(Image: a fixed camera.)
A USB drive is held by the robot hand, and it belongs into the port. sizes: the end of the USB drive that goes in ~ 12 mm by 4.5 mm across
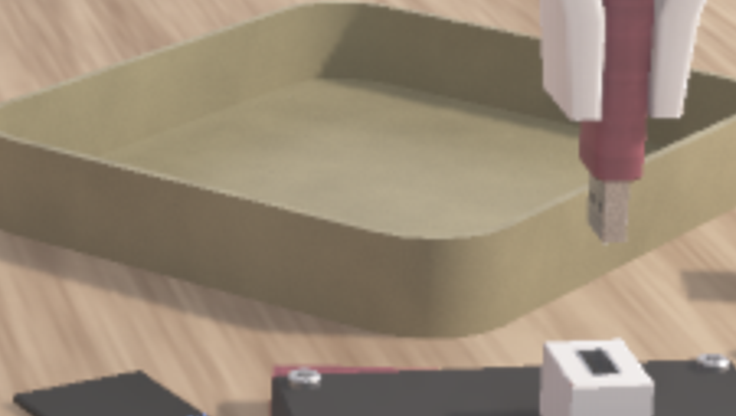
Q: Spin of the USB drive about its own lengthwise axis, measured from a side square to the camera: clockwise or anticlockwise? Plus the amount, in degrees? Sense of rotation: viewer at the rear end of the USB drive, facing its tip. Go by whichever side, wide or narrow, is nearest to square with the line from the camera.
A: Anticlockwise, 16°
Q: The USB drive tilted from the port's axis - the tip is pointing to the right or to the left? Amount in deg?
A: 0°
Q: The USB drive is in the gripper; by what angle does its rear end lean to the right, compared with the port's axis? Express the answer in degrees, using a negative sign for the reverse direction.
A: 0
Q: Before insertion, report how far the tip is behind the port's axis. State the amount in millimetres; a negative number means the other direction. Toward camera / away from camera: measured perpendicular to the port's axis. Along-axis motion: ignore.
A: 0
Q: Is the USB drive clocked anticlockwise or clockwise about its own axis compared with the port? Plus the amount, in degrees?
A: 0°
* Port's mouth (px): (598, 362)
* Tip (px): (605, 232)
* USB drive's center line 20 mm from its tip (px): (613, 125)
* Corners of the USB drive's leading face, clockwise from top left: (585, 222), (609, 221), (626, 243), (602, 243)
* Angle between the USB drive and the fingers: 0°
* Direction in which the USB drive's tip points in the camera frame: [-0.03, 0.89, 0.46]
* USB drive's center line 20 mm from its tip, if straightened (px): (613, 125)
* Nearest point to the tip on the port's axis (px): (606, 232)
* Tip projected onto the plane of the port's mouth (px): (597, 362)
